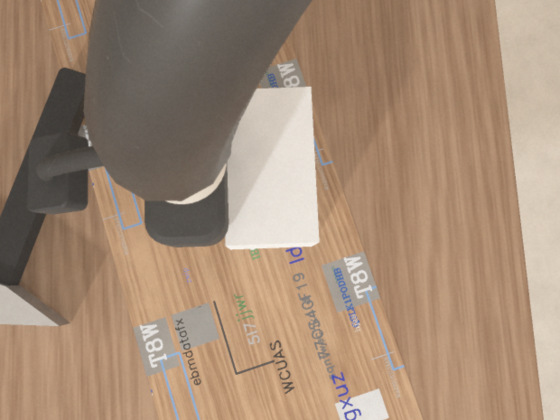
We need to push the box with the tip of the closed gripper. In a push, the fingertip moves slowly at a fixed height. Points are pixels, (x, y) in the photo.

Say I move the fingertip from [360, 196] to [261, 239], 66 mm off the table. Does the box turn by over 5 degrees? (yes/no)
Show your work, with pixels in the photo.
In the photo, it goes mostly left.
The center of mass is at [268, 172]. Projected to the push's height, it's at [269, 166].
The push's line passes below the center of mass.
Pushing left, below the center of mass, turns it clockwise.
Answer: yes
